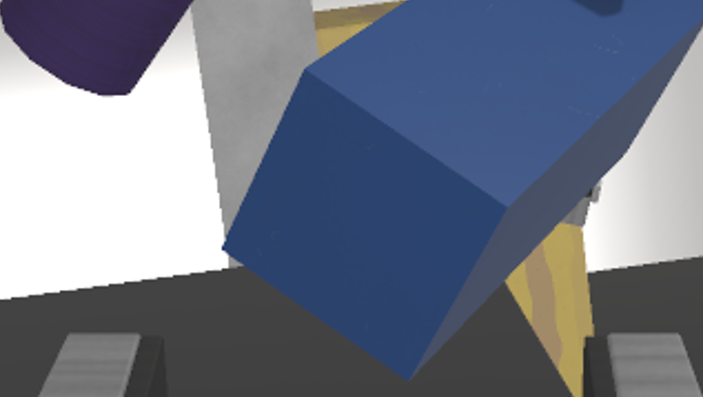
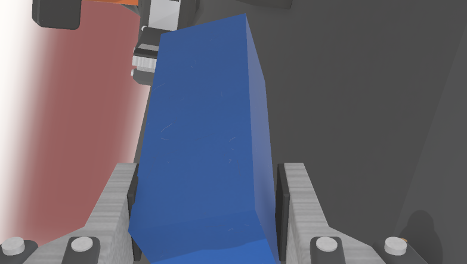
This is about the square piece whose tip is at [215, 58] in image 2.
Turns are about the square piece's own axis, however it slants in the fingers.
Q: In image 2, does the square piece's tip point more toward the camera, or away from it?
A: Away
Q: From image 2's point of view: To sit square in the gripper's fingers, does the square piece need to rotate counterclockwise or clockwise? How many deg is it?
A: Clockwise, 15.6°
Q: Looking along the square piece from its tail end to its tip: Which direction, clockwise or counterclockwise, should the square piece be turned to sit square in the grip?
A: Clockwise
